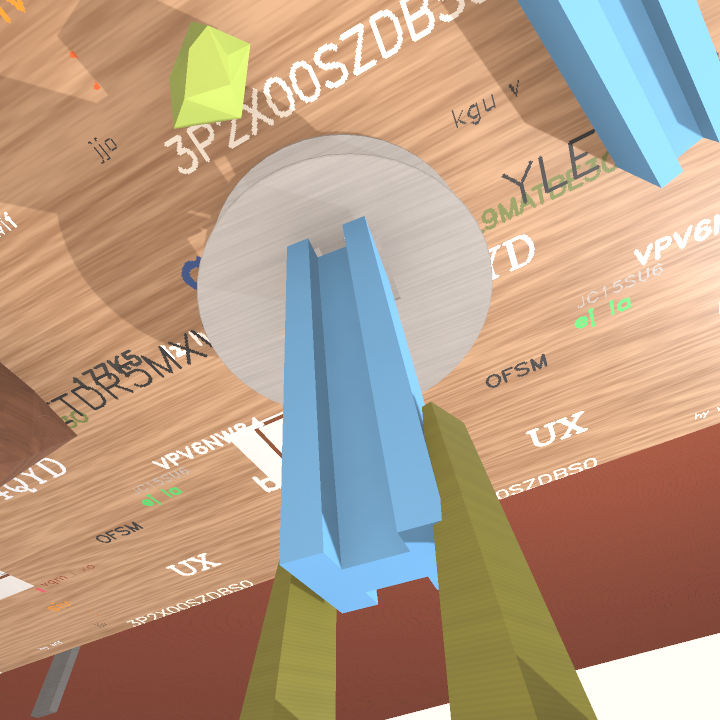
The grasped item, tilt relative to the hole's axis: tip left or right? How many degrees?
left, 0.2 degrees
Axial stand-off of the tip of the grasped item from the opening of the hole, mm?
1.7 mm
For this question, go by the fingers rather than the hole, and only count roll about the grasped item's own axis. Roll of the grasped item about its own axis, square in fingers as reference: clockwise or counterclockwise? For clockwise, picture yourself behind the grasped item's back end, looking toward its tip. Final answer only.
clockwise
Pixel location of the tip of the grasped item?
[340, 265]
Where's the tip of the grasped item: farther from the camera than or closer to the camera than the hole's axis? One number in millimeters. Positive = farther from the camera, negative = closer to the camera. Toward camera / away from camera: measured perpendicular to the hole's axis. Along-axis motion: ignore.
-7.3
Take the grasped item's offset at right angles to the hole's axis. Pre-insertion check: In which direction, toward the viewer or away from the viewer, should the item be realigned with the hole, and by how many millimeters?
Away from the viewer, 7.3 mm
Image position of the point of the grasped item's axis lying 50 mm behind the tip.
[353, 353]
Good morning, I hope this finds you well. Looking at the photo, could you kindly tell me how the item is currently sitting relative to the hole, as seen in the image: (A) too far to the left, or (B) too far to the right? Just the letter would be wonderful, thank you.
A
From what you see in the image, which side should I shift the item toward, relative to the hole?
The right
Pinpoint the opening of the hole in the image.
[347, 279]
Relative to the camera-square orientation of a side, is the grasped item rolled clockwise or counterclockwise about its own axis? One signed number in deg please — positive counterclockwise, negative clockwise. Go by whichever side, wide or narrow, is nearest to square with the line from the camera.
14.1
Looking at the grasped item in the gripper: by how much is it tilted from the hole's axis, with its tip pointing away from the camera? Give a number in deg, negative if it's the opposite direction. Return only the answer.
-5.1
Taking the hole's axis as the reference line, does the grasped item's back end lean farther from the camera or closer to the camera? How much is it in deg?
farther, 5.1 degrees
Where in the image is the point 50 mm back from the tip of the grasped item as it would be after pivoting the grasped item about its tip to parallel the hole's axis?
[351, 342]
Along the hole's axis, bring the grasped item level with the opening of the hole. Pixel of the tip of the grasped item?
[340, 263]
